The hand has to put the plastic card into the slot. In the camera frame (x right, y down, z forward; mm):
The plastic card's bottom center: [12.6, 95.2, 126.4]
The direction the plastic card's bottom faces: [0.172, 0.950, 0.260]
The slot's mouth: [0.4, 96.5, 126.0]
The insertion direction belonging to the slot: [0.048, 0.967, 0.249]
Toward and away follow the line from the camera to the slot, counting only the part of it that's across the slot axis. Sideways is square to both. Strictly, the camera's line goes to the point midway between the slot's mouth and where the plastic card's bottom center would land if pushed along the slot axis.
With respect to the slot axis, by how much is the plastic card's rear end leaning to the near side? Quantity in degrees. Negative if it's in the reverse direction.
+0.9
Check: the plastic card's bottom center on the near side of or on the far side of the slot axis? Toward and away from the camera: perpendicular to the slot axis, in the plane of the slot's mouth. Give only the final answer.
Far side
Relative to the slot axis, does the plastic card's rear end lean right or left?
Left
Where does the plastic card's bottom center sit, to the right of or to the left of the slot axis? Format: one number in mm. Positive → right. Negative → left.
+12.2
